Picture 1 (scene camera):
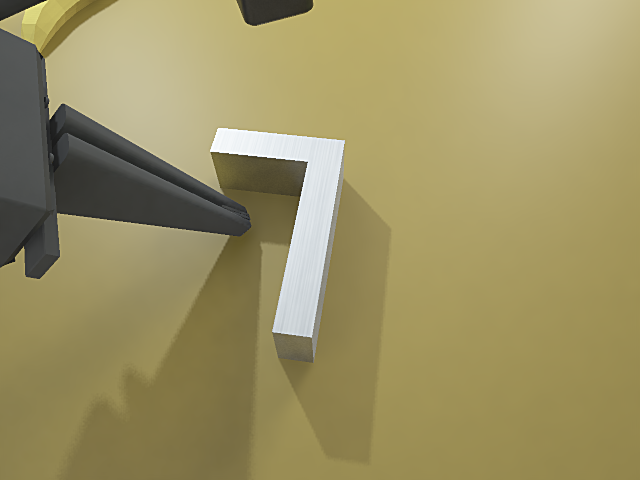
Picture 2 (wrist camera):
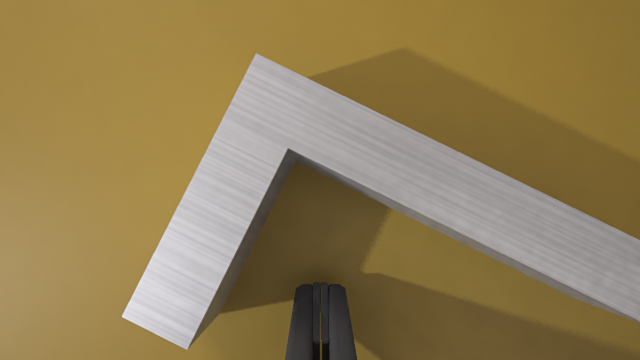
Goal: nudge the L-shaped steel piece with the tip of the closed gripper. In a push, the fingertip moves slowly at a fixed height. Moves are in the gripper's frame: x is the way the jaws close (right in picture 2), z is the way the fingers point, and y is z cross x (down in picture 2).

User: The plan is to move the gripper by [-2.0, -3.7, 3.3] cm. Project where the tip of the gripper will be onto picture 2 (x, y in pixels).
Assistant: [258, 142]

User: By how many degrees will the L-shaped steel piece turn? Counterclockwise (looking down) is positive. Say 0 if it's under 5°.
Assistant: -18

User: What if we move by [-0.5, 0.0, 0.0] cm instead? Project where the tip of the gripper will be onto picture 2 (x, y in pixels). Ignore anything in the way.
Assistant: [305, 292]

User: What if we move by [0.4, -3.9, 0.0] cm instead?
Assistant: [333, 203]

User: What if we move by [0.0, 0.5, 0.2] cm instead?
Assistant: [320, 297]
